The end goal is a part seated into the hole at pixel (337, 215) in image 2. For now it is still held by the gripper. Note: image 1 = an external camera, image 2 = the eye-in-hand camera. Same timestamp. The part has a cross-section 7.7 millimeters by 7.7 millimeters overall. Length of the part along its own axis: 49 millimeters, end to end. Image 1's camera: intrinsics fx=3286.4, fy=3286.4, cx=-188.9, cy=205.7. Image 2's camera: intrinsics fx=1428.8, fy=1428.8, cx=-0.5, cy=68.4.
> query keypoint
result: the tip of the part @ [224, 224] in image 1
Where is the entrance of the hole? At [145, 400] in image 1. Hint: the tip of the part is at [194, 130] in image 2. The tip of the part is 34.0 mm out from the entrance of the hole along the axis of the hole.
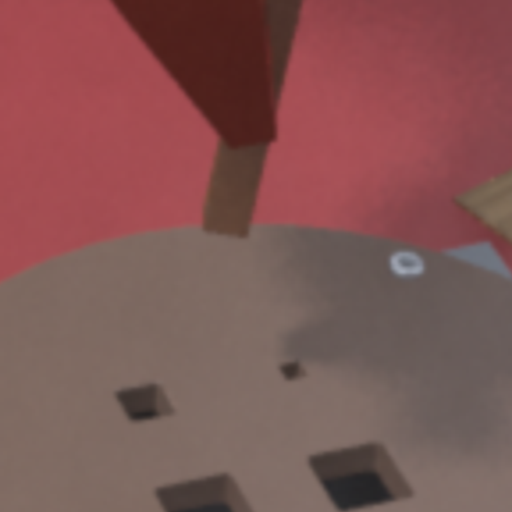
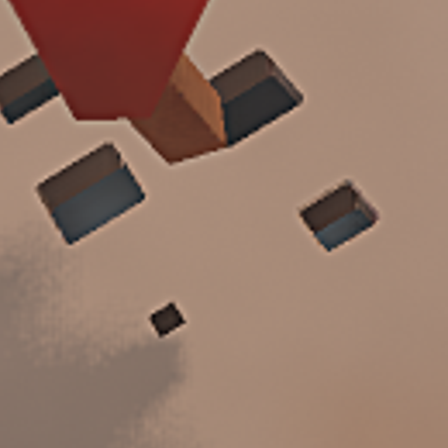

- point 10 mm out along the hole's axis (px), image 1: [150, 357]
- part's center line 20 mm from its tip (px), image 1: [248, 122]
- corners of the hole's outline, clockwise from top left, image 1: [114, 389], [158, 380], [177, 412], [131, 421]
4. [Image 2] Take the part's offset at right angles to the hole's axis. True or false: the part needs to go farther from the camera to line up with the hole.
True
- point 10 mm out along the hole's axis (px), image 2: [319, 173]
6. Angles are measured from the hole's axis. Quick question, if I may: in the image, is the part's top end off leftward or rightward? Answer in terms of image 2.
It is off 8° leftward.
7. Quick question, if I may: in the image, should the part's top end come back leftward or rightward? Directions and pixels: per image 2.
It should come back 8° rightward.
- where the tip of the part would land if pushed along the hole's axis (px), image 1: [206, 374]
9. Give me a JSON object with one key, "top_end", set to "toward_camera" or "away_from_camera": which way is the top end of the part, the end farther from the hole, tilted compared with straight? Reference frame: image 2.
{"top_end": "toward_camera"}
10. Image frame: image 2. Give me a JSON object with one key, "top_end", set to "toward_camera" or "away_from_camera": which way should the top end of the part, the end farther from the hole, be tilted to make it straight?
{"top_end": "away_from_camera"}
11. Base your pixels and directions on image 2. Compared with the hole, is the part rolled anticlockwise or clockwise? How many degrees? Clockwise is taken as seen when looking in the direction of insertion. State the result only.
24 deg clockwise
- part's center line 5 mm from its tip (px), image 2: [178, 111]
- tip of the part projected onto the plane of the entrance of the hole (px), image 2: [270, 279]
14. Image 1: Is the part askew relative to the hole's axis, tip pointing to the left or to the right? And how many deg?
5 deg left
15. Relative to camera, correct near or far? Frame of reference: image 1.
Near
